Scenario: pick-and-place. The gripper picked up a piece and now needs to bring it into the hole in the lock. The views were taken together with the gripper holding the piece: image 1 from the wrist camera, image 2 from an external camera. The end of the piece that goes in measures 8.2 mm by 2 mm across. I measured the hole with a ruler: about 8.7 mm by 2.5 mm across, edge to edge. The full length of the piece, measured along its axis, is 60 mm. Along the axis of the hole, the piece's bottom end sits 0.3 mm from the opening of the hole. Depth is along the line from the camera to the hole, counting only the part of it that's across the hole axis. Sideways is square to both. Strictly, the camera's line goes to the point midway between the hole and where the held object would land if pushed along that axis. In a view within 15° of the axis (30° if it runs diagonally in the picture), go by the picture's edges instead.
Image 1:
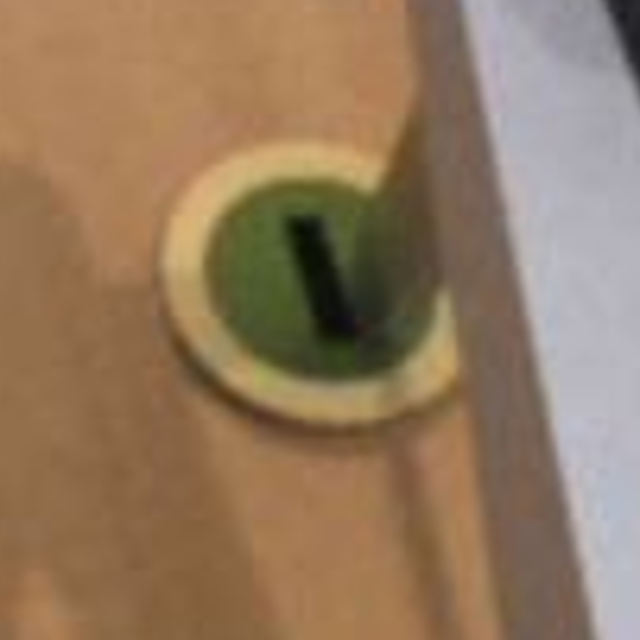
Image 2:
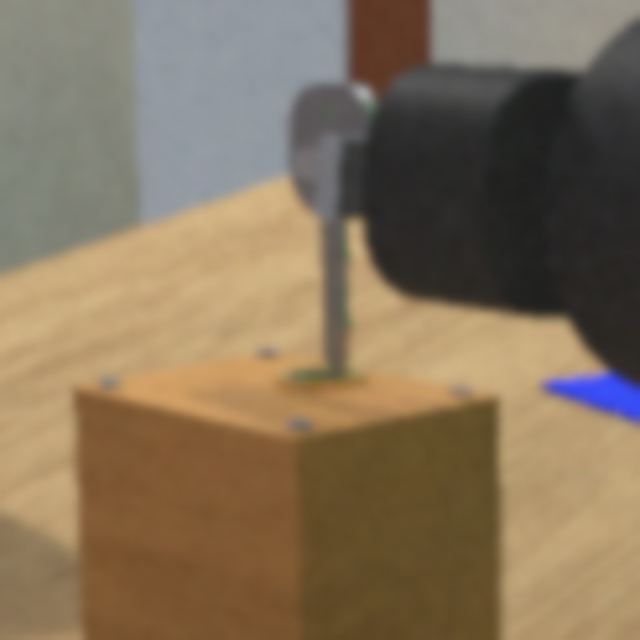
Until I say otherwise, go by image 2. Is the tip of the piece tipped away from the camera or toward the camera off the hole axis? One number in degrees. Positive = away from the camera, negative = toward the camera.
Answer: -6
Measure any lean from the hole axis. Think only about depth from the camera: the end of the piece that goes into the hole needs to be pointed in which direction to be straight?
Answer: Away from the camera
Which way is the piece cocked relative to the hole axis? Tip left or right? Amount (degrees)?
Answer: 0 degrees
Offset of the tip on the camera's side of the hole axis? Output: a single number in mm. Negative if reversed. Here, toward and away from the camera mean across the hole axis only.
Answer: 1
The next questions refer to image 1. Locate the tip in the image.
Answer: [377, 316]
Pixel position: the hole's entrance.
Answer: [320, 278]
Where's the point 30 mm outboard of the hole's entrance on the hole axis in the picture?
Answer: [414, 42]
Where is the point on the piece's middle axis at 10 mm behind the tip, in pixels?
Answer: [417, 233]
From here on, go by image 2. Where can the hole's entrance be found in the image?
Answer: [320, 374]
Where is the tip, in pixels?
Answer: [339, 373]
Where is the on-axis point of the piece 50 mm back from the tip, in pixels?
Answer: [333, 133]
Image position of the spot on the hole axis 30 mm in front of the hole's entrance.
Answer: [317, 232]
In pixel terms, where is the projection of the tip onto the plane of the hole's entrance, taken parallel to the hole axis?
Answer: [339, 374]
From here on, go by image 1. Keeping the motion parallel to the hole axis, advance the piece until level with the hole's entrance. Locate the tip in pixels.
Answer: [376, 318]
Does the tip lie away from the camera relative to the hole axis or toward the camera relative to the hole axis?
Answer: Toward
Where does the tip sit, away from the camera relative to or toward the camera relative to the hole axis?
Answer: Toward
